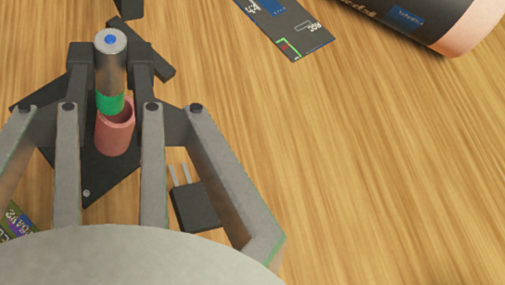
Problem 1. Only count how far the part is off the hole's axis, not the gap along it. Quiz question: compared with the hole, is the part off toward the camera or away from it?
Toward it
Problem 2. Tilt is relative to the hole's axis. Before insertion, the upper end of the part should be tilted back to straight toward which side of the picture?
Right
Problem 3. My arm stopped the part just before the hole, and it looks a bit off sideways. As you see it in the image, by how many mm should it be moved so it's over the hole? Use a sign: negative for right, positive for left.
-4.5 mm
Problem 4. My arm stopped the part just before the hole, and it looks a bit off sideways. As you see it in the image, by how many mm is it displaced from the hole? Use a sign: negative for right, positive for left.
+4.5 mm
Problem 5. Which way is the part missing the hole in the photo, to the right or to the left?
It's missing it to the left.
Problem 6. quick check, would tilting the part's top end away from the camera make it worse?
yes
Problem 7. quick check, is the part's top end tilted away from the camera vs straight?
yes
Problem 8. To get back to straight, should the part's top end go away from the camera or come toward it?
Toward
